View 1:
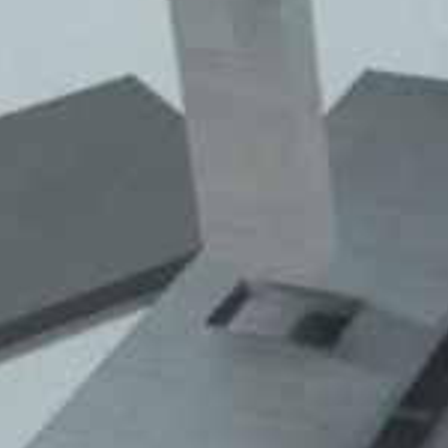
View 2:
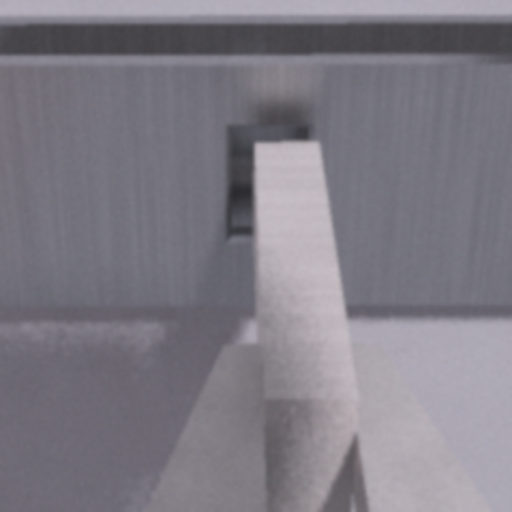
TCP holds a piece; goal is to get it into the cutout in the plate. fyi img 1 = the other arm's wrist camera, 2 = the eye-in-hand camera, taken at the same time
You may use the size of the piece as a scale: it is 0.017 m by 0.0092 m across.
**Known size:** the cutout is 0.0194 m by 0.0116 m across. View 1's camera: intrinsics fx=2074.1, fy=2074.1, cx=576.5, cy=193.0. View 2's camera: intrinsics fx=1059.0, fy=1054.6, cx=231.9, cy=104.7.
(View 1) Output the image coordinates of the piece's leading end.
(272, 262)
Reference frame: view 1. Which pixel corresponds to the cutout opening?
(287, 311)
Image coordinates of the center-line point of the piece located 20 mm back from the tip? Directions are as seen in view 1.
(257, 143)
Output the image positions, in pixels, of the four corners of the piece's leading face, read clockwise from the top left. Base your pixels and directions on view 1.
(235, 237), (338, 254), (312, 287), (206, 269)
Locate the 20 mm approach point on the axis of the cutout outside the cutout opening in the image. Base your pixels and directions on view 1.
(273, 195)
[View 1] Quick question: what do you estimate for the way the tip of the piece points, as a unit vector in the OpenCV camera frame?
[0.03, 0.86, 0.51]
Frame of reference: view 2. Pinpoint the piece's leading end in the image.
(285, 193)
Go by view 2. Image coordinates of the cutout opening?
(269, 185)
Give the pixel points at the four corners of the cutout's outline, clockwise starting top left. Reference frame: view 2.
(231, 129), (309, 129), (305, 238), (231, 238)
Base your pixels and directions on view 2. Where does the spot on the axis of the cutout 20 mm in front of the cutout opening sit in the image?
(273, 260)
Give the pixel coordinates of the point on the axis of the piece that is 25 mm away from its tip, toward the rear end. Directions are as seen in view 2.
(294, 296)
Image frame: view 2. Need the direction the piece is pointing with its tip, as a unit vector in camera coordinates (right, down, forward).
[0.00, -0.44, 0.90]
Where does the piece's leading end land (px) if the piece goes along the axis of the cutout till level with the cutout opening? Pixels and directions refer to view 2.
(283, 170)
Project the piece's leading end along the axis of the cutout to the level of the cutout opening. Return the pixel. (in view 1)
(277, 300)
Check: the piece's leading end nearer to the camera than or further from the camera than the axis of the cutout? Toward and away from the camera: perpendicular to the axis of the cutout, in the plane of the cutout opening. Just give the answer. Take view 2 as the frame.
Nearer
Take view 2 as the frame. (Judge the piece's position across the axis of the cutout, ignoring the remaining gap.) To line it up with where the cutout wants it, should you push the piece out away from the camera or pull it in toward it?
Push out
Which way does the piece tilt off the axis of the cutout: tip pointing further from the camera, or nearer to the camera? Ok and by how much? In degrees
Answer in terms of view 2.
0°
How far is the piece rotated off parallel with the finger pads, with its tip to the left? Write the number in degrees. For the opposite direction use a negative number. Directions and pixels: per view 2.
0
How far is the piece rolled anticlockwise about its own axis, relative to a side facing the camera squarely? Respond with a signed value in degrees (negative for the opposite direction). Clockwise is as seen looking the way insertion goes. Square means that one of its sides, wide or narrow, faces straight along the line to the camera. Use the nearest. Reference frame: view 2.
-5
